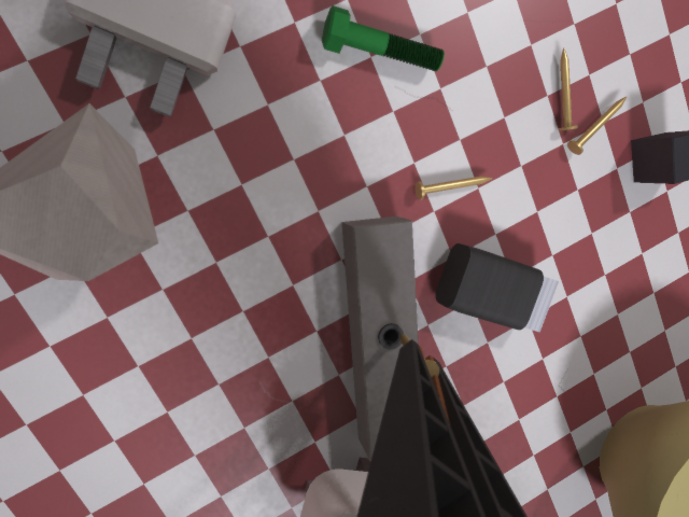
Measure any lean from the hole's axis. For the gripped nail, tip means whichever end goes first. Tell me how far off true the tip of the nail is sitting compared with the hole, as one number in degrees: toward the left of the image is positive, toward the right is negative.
-4.6°
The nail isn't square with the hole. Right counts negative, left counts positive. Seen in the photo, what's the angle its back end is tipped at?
4.6°
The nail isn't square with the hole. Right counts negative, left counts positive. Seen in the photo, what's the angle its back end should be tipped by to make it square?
-4.6°
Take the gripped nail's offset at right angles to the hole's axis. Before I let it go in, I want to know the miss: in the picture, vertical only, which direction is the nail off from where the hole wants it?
Up
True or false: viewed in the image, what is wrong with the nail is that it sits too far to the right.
True
